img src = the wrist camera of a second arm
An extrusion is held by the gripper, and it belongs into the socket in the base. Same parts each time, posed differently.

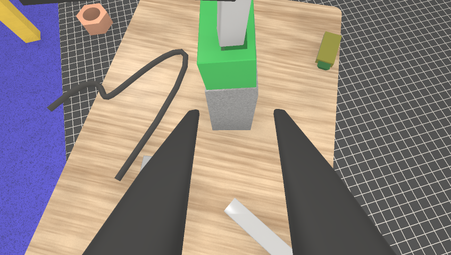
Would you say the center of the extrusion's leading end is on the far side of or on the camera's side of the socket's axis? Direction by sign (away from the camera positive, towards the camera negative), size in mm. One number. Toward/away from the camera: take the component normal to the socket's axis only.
1.5

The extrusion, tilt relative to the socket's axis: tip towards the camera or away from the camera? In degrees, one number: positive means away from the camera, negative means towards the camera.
1.2

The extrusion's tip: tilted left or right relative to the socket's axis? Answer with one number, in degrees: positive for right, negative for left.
-9.4

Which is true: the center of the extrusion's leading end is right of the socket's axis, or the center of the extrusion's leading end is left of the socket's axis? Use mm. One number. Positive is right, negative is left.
-2.1

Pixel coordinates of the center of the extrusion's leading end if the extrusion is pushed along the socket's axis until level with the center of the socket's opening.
[230, 37]

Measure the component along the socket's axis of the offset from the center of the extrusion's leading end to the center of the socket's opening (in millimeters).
1.6 mm

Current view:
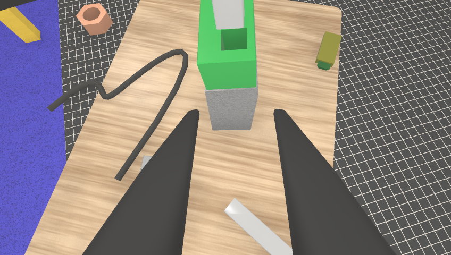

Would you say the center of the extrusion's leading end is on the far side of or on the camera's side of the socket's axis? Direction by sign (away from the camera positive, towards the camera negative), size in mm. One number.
-1.9

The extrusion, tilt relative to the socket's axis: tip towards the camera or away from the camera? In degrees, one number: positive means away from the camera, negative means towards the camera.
-9.9

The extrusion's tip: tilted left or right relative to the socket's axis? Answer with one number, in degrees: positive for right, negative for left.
-1.3

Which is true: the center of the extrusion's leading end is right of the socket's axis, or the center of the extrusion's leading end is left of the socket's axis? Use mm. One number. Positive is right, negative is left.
-0.6

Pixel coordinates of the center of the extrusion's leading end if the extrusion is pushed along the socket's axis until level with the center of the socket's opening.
[233, 41]

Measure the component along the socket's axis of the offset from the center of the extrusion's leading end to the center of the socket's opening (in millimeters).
17.5 mm

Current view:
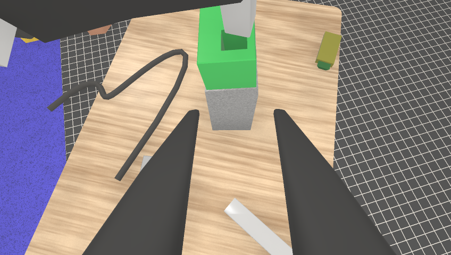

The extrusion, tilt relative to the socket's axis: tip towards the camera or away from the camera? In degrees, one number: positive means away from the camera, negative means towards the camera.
14.6

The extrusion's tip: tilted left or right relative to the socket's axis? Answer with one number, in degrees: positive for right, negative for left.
-0.5

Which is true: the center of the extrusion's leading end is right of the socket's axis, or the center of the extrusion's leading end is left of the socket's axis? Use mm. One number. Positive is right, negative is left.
4.6

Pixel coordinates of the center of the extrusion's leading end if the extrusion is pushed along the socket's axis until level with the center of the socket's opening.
[241, 38]

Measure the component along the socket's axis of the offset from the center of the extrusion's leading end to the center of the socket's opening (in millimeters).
12.5 mm

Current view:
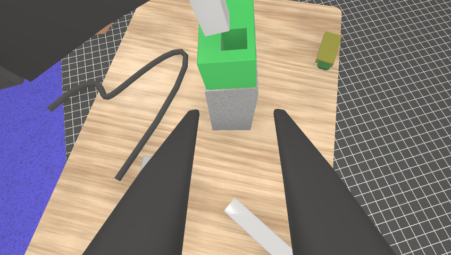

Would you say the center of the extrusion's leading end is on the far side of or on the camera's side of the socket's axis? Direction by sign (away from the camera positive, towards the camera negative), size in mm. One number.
1.4

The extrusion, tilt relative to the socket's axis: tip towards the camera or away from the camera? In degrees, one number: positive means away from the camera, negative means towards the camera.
-5.9

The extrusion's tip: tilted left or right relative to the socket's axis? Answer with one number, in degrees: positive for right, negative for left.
7.8

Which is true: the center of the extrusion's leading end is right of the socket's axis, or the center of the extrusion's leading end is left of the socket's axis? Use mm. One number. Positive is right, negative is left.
-8.6

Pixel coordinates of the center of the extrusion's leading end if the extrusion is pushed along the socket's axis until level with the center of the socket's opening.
[220, 39]

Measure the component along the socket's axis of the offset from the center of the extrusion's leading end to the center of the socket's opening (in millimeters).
13.0 mm

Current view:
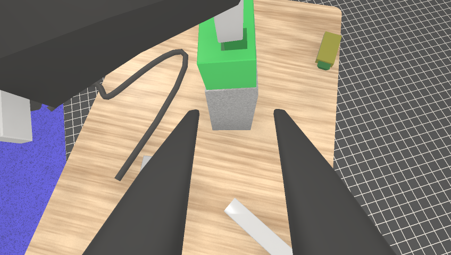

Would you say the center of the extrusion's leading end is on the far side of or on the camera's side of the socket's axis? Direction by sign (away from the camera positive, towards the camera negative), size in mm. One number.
1.7

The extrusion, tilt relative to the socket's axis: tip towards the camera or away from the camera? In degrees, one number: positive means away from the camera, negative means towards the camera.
11.7

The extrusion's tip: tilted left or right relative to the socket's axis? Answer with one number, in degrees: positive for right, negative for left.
-2.0

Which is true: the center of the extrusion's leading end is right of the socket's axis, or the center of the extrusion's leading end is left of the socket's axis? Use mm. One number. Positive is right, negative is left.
-2.2

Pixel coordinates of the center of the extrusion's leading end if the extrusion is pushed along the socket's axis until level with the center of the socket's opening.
[230, 37]

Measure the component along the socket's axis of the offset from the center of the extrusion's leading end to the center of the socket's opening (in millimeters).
6.6 mm

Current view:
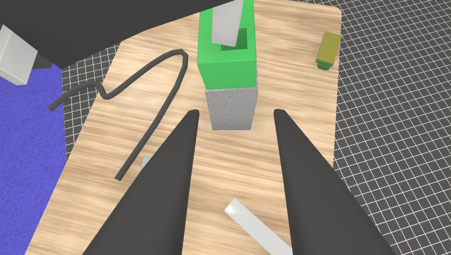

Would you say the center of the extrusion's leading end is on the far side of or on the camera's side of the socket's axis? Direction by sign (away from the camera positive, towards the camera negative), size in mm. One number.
2.2

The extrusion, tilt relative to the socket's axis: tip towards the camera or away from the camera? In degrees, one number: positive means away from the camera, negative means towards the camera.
-0.5

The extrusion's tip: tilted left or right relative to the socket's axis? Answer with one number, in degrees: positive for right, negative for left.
-11.5

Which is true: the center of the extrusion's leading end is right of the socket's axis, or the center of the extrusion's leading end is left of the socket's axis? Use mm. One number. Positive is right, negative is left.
-5.0

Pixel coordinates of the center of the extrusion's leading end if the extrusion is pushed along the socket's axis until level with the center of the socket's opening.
[225, 37]

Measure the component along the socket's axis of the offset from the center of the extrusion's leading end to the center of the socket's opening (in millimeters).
2.0 mm

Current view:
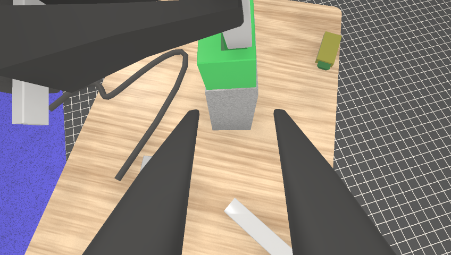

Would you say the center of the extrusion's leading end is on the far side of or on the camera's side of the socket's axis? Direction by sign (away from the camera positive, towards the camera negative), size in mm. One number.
-0.5

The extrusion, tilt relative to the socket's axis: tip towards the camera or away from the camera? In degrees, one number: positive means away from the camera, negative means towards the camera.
18.3

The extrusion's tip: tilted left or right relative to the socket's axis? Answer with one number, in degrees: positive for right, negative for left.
2.5

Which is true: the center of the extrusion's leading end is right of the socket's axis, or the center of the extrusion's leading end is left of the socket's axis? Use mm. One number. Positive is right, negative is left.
3.5

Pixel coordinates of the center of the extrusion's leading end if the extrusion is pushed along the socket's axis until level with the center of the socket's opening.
[239, 39]

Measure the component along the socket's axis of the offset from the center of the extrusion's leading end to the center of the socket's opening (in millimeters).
2.7 mm

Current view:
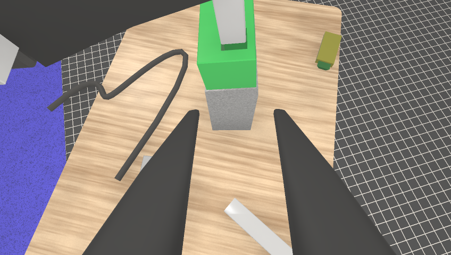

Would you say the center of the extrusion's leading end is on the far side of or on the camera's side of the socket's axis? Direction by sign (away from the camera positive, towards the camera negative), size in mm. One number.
0.0

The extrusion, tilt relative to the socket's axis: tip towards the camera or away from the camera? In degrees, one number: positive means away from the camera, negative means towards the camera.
0.0

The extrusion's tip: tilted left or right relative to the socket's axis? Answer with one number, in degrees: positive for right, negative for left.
0.0

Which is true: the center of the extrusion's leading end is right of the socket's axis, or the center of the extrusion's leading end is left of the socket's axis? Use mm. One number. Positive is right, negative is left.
0.0

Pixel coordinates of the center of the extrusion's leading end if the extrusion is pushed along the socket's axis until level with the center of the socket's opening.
[233, 39]

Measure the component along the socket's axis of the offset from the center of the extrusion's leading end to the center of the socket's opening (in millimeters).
5.0 mm
